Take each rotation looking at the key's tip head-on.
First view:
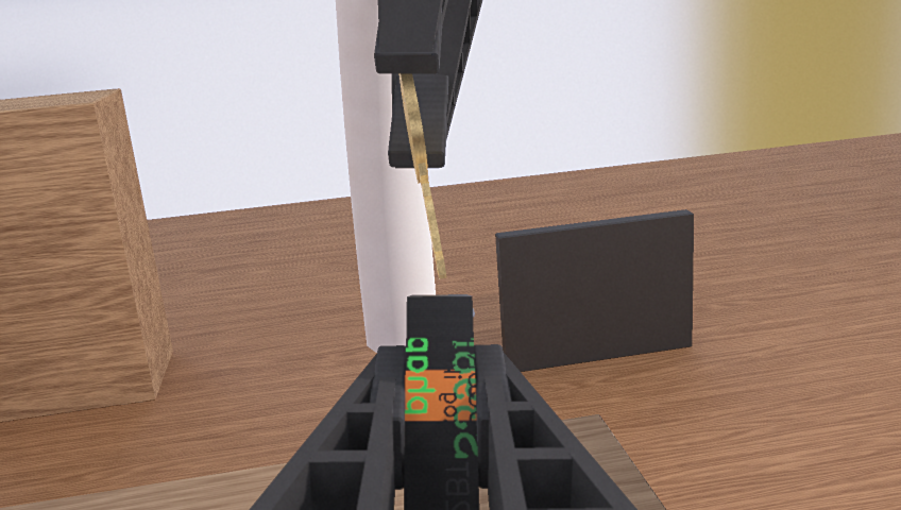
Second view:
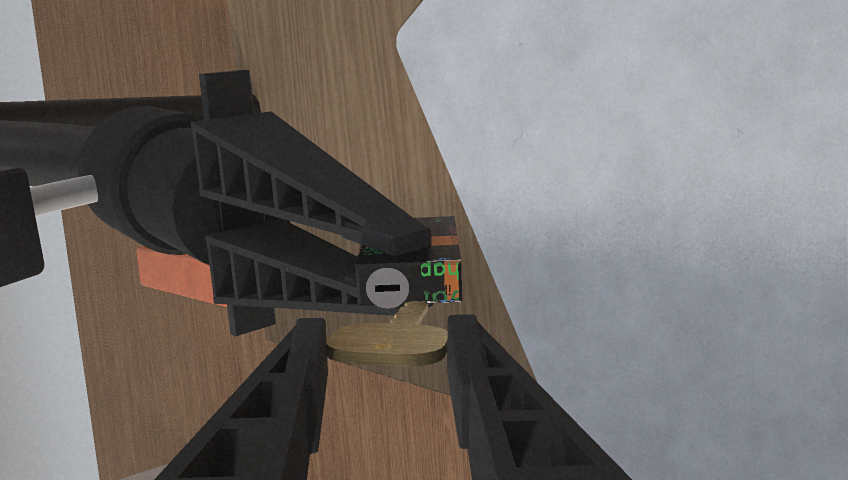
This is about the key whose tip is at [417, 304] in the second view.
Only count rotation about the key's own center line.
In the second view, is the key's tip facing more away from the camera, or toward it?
away
